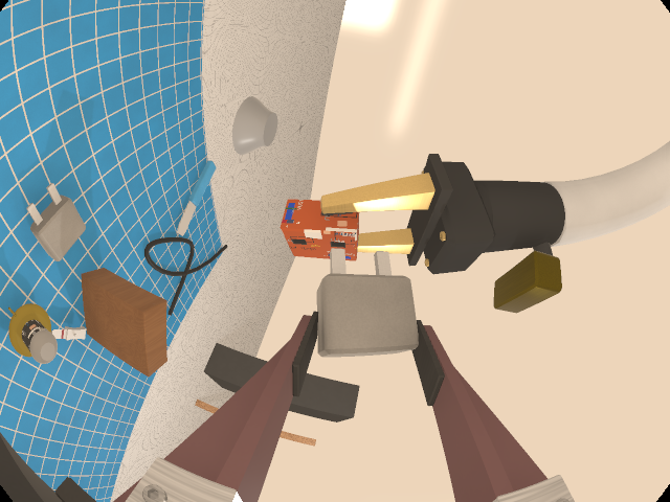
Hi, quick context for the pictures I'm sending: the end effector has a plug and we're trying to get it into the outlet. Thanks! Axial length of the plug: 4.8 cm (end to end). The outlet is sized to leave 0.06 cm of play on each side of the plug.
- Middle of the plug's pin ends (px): (359,251)
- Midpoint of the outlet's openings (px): (318,243)
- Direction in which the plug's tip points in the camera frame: [-0.04, -0.89, 0.46]
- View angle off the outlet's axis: 63°
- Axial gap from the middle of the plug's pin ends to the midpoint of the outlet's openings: 10 mm
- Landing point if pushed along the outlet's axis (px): (361,232)
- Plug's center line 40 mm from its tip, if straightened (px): (351,335)
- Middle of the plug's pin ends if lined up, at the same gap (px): (315,259)
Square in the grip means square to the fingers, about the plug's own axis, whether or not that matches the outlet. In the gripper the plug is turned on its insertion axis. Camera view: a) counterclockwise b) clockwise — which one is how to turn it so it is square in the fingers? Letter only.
a
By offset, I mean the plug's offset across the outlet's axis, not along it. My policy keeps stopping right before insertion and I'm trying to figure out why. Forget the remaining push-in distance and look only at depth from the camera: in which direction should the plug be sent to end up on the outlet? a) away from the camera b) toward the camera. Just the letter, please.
a
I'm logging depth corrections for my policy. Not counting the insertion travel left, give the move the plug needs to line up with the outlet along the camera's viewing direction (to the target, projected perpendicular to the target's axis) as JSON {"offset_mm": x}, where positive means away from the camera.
{"offset_mm": 17}
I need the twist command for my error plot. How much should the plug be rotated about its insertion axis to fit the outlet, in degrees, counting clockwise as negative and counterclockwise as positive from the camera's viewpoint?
16°
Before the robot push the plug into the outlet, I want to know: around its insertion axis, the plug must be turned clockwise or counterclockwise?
Counterclockwise
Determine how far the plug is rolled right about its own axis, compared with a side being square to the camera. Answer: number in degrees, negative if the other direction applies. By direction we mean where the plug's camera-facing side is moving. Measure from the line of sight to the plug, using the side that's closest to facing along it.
19
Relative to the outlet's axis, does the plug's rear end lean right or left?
Right
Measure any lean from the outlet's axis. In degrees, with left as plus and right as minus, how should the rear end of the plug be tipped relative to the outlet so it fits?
+9°
